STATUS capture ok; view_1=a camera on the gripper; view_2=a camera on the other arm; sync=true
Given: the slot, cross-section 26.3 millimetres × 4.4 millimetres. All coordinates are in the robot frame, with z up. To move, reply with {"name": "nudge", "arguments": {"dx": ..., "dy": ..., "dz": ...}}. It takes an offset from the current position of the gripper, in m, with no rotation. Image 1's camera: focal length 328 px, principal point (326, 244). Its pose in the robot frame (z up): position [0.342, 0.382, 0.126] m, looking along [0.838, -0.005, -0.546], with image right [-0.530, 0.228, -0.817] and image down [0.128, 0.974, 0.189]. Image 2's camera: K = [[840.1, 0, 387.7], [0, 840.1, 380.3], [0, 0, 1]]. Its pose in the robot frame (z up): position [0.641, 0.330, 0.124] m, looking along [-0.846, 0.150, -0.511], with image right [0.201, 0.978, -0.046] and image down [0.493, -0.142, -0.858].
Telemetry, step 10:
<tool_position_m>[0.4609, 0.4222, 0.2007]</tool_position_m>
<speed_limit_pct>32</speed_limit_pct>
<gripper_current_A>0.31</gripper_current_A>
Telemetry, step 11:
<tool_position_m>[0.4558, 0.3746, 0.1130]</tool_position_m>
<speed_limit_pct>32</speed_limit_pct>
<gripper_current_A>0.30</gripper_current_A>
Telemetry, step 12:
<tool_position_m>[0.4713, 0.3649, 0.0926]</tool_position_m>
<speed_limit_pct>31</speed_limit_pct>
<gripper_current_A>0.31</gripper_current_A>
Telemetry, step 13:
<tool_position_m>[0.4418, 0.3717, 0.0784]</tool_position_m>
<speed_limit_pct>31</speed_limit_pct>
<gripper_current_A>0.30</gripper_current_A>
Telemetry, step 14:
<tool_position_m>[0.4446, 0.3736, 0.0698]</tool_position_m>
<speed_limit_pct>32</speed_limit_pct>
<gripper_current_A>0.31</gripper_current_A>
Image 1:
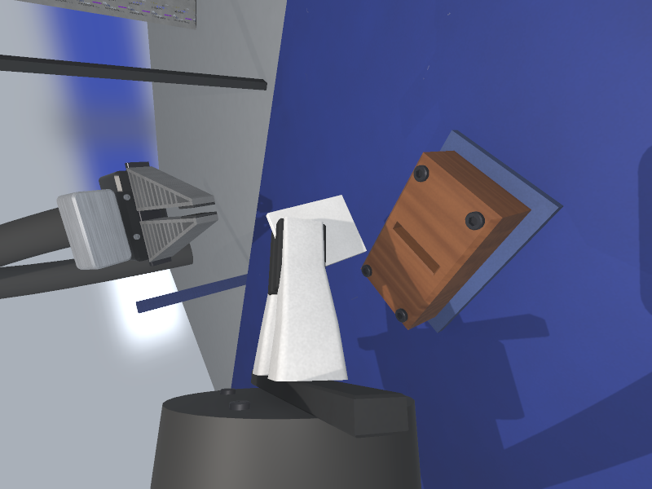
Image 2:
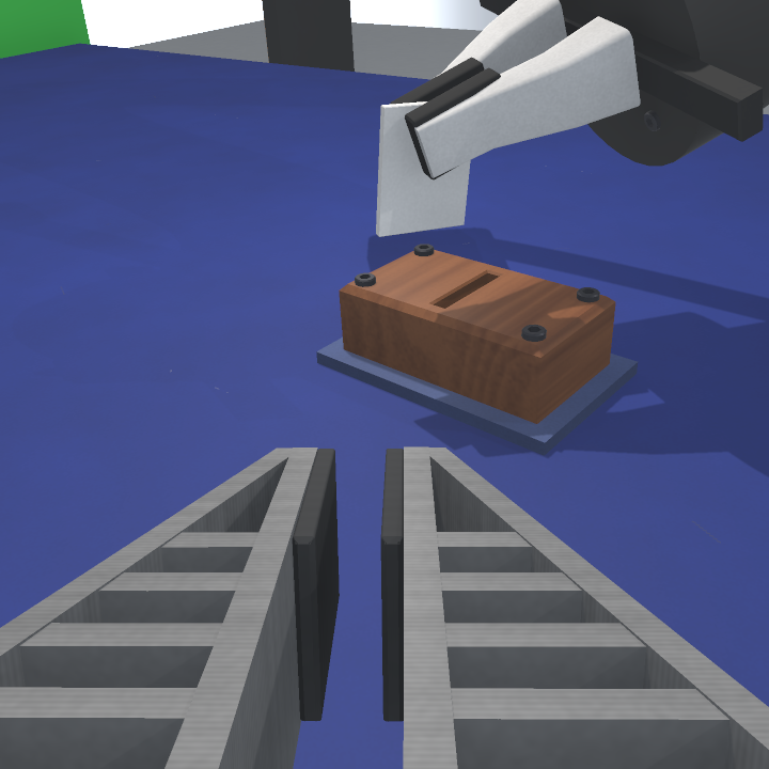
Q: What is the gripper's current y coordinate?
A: 0.3736
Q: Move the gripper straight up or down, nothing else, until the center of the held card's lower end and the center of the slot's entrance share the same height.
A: {"name": "nudge", "arguments": {"dx": 0.0000, "dy": 0.0000, "dz": -0.0216}}
